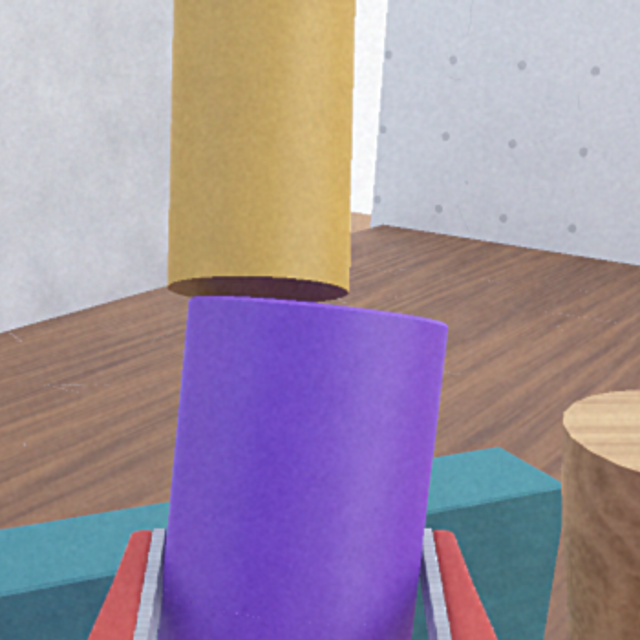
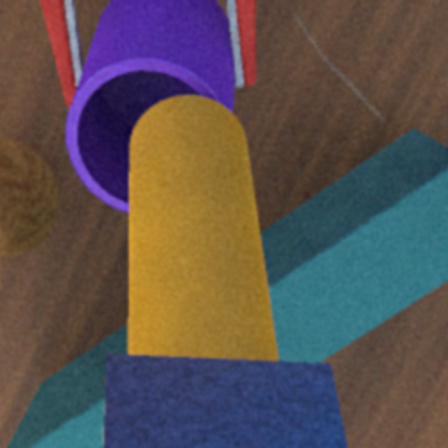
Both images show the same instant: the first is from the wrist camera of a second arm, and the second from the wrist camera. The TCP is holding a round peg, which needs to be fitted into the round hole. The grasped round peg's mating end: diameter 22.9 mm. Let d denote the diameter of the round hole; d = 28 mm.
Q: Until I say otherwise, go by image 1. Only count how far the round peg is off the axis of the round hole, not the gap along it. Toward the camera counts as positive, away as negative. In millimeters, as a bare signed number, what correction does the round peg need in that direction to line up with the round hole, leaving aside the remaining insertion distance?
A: 2
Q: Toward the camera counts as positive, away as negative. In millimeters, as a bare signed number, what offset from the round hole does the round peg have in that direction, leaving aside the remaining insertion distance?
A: -2
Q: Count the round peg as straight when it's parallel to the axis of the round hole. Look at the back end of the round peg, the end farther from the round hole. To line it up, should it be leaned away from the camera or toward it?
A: Toward it
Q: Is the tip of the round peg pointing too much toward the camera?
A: Yes
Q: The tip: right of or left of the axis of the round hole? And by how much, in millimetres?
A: 8 mm left
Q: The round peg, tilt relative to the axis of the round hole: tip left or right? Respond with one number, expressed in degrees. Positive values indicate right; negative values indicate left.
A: 4
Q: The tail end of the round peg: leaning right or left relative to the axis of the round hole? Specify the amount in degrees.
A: 4° left
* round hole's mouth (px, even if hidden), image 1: (318, 312)
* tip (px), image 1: (258, 291)
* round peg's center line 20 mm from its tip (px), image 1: (262, 131)
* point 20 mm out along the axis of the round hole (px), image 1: (335, 148)
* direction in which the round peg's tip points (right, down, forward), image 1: [-0.02, 1.00, 0.03]
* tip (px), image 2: (188, 151)
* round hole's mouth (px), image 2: (148, 141)
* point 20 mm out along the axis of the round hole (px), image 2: (139, 188)
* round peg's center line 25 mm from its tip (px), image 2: (193, 220)
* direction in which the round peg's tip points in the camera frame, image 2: [-0.05, -0.71, 0.70]
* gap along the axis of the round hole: 2 mm
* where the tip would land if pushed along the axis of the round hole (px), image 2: (189, 146)
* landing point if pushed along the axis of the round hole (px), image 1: (256, 306)
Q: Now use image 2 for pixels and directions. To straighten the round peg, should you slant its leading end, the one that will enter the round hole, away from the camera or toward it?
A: away
